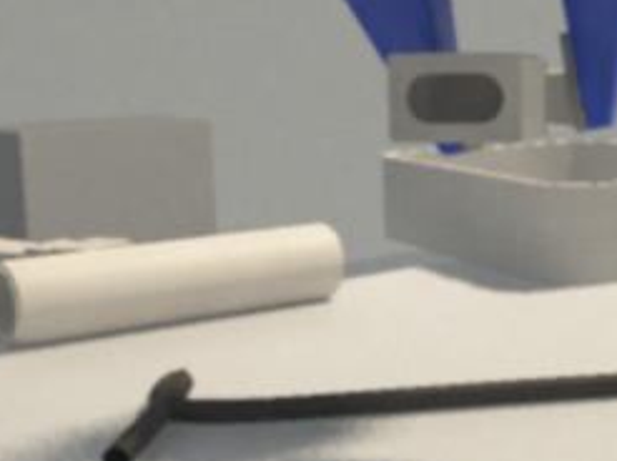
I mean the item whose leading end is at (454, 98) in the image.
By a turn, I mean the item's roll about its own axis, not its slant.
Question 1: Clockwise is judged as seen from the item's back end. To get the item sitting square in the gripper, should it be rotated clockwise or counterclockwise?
clockwise

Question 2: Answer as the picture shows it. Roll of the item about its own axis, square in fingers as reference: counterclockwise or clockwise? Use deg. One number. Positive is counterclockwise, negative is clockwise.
-10

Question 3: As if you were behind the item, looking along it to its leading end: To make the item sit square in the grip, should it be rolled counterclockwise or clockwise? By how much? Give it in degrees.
10° clockwise

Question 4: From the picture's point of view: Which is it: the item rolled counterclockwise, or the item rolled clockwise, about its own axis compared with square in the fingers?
clockwise
